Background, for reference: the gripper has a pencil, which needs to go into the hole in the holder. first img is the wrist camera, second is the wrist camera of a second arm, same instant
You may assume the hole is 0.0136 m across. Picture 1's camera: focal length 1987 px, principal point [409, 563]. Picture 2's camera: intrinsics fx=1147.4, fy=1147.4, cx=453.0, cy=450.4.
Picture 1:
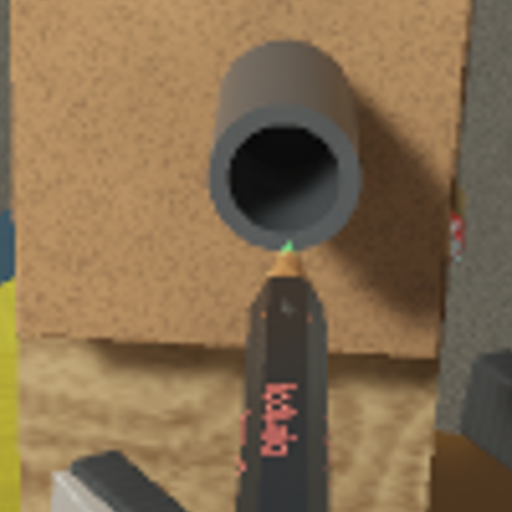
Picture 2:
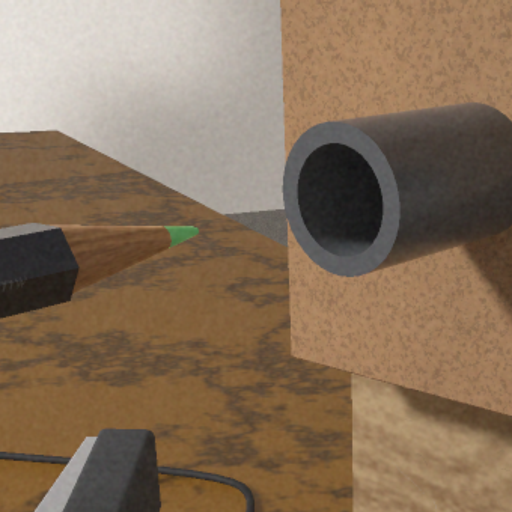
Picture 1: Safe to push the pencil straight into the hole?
Yes. It's lined up and straight, so slide it straight in.
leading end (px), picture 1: [288, 246]
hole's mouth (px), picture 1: [284, 179]
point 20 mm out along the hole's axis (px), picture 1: [282, 237]
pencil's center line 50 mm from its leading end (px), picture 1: [284, 446]
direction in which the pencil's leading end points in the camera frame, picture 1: [-0.05, -0.49, 0.87]
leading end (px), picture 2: [196, 230]
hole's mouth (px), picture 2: [339, 200]
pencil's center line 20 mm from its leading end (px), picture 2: [32, 266]
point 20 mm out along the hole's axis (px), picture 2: [217, 227]
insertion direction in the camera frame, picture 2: [0.58, -0.31, 0.76]
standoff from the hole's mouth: 23.7 mm
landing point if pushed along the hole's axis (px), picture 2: [343, 198]
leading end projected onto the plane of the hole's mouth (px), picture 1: [290, 177]
